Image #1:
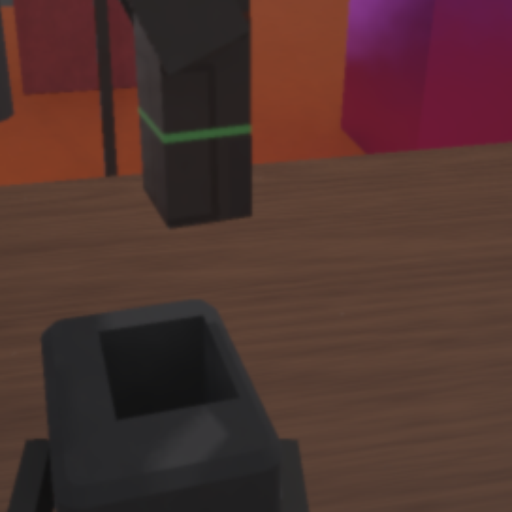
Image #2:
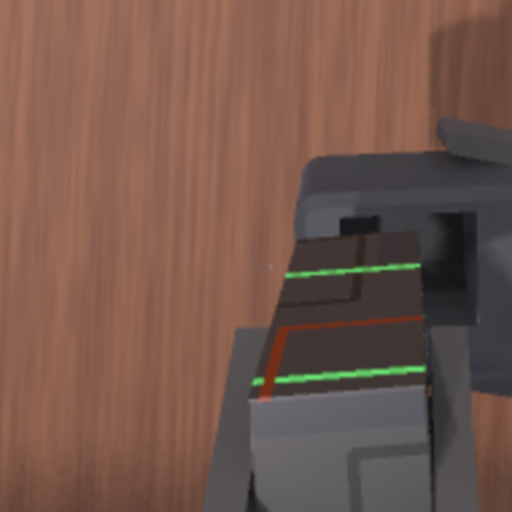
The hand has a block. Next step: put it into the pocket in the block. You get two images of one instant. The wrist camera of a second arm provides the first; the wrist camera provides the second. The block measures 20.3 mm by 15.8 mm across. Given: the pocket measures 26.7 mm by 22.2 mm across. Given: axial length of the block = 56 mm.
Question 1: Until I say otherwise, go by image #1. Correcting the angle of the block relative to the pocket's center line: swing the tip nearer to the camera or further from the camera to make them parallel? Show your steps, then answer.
If it were straight, the block would be seen about 64° from end-on
It's seen about 67° from end-on
Its rear end leans 67 - 64 = 3° further from the camera, so its tip points nearer to the camera
So: Further

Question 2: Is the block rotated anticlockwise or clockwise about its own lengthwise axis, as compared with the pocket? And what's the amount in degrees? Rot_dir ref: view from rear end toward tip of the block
Anticlockwise, 3°

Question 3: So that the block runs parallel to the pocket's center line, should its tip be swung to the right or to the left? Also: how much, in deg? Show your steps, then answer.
Tip at x=195, y=203
20 mm back along its center line: x=191, y=102
If it were straight, that would be at x=193, y=103
The difference has a component of 1.3 px to the left
At about 5.49 px/mm, that's 1.3 / 5.49 = 0.2 mm
Its rear end leans asin(0.2 / 20) = 1° that way, so its tip points to the right
So: Left, 1°

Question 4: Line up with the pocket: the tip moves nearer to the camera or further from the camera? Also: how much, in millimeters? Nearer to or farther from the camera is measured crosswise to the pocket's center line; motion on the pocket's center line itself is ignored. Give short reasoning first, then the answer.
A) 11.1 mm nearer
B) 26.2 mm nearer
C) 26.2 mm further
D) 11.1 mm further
Image #1: tip at x=195, y=203, pocket at x=164, y=362
Image #2: tip at x=361, y=281, pocket at x=409, y=271
Let g be the gap along the axis, d the offset away from image #1's camera, and s the offset to the right in image #1
s ≈ 6.9 mm
In image #1 it looks 29.0 mm out along the axis: 0.79 g + 0.61 d - 0.02 s = 29.0
In image #2 it looks -8.2 mm across the axis (right is positive): -0.94 d + 0.33 s = -8.2
Solving: g = 28.3 mm, d = 11.1 mm
So: A

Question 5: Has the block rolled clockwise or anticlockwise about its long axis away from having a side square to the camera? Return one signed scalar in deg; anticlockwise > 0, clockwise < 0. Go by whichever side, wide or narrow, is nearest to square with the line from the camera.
15

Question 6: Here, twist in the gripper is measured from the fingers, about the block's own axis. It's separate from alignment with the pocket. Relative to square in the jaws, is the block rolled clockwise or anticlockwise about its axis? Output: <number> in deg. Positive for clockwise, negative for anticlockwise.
-4
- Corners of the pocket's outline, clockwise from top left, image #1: x=98, y=331, x=203, y=315, x=240, y=397, x=116, y=420
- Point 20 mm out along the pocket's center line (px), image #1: x=160, y=271
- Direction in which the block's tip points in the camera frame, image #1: [0.03, 0.95, 0.32]
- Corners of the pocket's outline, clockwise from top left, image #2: x=339, y=217, x=476, y=211, x=479, y=325, x=341, y=333
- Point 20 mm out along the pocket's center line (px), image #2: x=416, y=312
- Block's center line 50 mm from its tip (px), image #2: x=344, y=436
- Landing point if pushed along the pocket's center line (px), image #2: x=359, y=228
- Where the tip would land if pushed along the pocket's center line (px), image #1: x=197, y=326

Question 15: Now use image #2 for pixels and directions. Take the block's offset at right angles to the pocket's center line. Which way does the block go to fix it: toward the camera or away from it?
Away from the camera, 9.7 mm.

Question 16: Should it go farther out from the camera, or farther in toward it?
Farther out from the camera, 9.7 mm.
